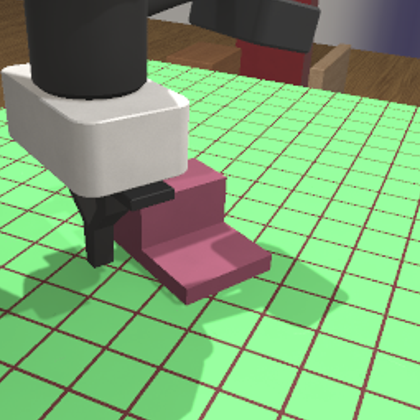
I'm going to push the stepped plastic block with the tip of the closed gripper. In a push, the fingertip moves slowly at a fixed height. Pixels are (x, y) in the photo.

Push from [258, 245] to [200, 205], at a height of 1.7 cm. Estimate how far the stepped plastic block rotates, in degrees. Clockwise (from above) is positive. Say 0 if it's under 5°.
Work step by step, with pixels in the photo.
In the photo, it goes mostly left.
The center of mass is at [178, 221].
The push's line passes above the center of mass.
Pushing left, above the center of mass, turns it counterclockwise.
Answer: -30
